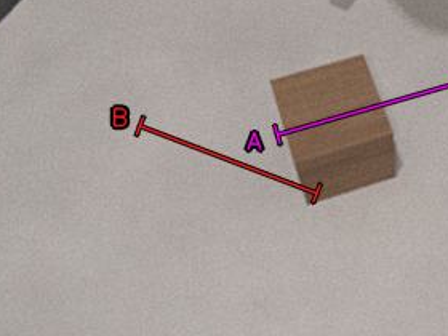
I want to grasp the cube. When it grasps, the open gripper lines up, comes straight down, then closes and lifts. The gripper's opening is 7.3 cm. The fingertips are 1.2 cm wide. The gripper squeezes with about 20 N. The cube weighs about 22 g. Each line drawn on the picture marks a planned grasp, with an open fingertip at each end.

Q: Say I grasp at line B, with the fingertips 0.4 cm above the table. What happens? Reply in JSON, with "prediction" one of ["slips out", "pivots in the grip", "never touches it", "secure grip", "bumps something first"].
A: {"prediction": "bumps something first"}
